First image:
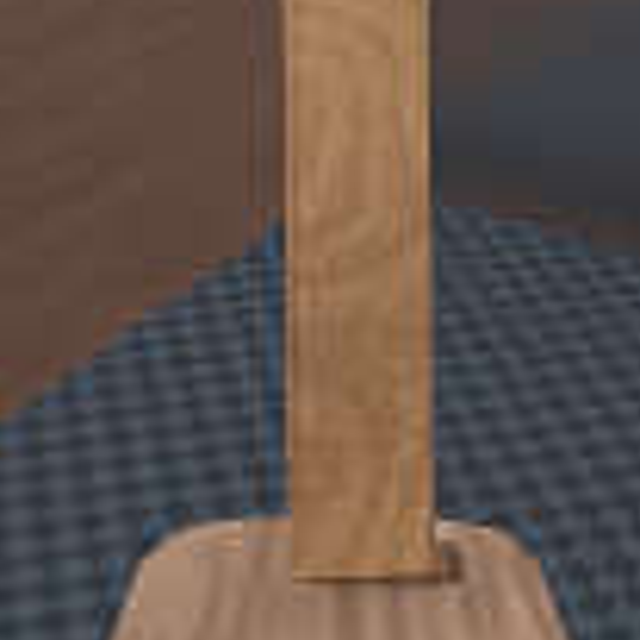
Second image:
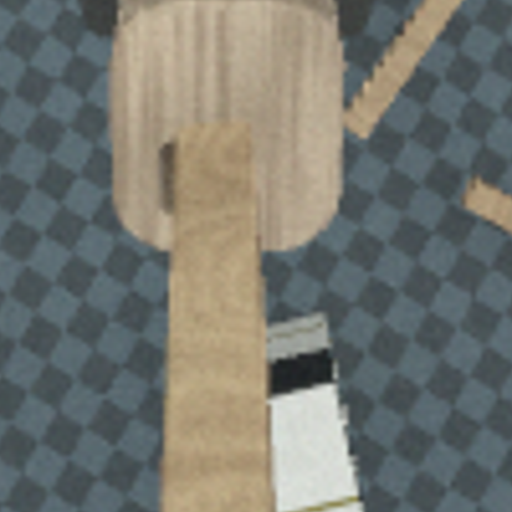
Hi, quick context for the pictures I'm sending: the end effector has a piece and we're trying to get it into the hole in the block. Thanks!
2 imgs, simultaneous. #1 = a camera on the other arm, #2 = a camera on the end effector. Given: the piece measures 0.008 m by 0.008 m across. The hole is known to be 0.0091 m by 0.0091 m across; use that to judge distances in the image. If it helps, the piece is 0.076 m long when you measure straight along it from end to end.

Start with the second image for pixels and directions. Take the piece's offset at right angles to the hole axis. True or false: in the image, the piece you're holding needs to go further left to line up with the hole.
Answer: True
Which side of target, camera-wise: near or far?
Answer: Near.
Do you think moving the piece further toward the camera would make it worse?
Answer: Yes
